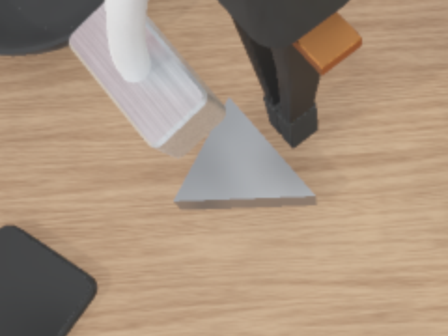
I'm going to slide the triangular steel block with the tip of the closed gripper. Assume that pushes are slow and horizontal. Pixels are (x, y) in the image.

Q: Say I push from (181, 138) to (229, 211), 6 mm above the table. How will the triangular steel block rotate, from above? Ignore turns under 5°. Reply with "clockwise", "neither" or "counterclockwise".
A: counterclockwise
